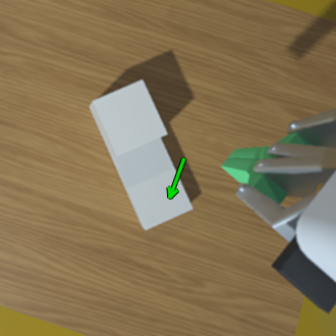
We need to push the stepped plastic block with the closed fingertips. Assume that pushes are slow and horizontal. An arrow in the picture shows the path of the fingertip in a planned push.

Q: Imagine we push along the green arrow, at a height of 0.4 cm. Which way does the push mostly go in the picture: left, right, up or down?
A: down

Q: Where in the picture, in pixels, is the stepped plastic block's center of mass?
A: (134, 140)

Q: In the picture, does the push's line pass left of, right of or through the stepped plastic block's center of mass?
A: Right of it

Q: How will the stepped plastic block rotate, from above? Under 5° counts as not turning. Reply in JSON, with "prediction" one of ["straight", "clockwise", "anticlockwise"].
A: {"prediction": "clockwise"}
